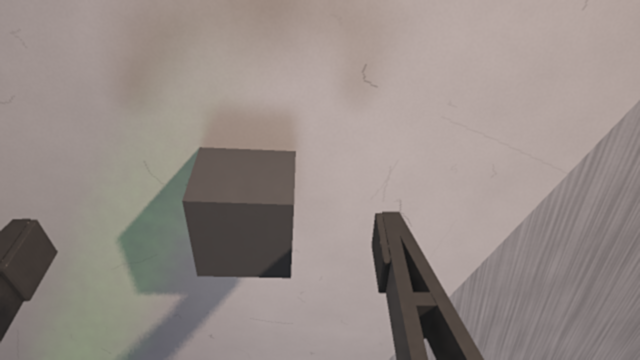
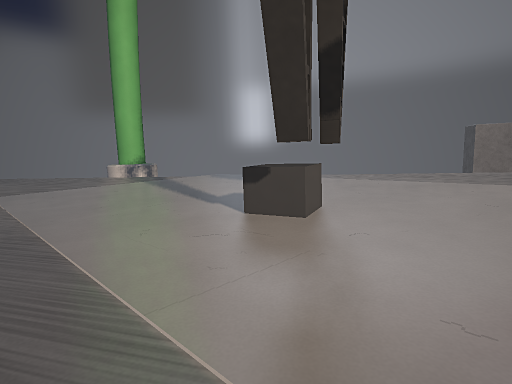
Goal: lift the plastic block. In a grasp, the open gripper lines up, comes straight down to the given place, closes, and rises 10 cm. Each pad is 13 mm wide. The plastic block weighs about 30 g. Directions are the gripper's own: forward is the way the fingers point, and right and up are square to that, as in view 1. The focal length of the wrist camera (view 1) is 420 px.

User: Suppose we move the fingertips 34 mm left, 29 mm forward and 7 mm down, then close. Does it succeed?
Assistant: No.

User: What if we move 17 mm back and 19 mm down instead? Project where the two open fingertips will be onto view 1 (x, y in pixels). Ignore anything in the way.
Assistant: (50, 327) and (374, 319)

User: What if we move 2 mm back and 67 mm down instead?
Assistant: (122, 358) and (359, 352)
